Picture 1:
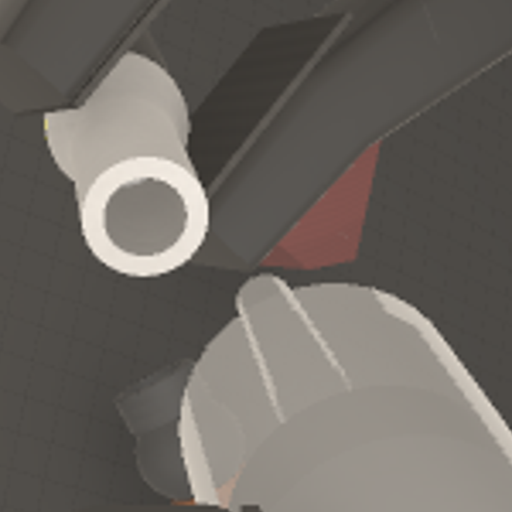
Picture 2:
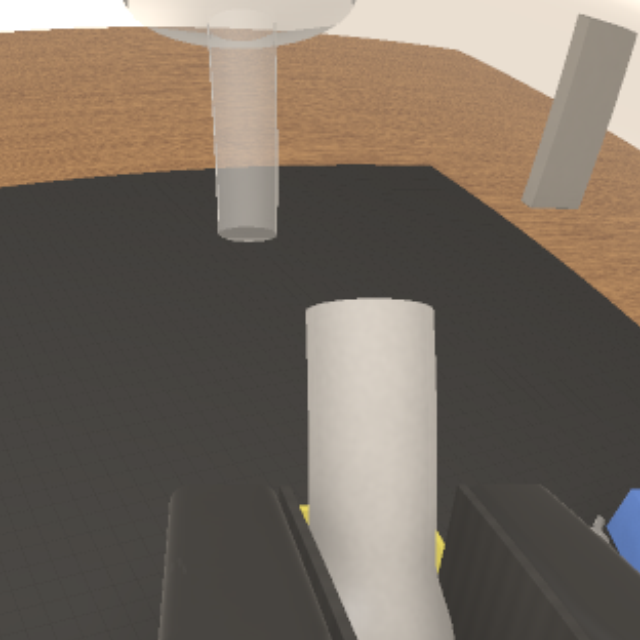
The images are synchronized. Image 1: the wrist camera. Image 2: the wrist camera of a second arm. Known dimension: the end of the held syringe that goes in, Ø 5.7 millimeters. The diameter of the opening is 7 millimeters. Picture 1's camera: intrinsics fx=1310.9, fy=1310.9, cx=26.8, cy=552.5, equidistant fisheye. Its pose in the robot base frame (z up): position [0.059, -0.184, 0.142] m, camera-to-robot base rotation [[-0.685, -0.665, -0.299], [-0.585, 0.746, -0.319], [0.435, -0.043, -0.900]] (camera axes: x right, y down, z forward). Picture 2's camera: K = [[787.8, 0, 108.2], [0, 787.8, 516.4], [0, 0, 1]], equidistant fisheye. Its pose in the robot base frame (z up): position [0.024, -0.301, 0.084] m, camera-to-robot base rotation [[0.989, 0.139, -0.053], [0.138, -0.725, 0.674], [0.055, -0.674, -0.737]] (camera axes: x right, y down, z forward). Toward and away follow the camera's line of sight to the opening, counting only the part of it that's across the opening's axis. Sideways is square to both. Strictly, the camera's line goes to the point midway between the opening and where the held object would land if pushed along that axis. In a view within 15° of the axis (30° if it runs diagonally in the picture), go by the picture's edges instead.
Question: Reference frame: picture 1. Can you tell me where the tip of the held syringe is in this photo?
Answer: (264, 300)
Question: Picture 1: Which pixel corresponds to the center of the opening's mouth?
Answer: (145, 217)
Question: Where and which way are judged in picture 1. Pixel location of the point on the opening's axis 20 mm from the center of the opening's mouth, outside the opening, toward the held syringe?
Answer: (174, 314)
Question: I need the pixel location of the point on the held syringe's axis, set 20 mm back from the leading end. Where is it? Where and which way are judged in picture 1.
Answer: (317, 407)
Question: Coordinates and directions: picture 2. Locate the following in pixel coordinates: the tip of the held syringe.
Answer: (247, 234)
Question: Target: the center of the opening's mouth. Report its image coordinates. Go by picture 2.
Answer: (369, 311)
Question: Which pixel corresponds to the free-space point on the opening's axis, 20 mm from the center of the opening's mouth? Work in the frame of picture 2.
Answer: (352, 91)
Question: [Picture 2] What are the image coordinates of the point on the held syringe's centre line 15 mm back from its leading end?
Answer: (243, 64)
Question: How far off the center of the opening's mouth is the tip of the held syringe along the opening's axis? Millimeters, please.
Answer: 5 mm
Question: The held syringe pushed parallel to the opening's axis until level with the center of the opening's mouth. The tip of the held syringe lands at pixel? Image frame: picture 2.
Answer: (250, 300)
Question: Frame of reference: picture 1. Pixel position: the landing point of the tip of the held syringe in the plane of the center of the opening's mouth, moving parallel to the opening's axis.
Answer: (253, 275)
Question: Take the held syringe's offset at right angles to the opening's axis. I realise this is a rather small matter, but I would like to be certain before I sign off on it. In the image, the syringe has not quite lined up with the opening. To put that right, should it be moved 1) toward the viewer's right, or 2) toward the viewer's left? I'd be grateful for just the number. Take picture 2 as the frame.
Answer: 1
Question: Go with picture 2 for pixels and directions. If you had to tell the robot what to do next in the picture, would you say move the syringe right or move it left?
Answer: I'd say move it right.
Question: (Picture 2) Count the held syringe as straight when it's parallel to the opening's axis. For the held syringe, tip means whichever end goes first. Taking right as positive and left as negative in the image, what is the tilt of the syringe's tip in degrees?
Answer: -2°
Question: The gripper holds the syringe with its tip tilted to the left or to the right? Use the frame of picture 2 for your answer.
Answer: The tip is tilted to the left.
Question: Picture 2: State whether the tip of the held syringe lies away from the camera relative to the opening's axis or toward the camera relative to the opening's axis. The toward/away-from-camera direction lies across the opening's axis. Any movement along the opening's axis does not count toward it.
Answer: toward
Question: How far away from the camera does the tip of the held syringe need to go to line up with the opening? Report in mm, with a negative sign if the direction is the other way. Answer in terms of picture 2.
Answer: 5
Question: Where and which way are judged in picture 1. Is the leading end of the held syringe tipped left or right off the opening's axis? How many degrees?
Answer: 1° left
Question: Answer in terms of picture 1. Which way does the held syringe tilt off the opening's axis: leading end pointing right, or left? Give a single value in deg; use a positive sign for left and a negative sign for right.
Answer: 1
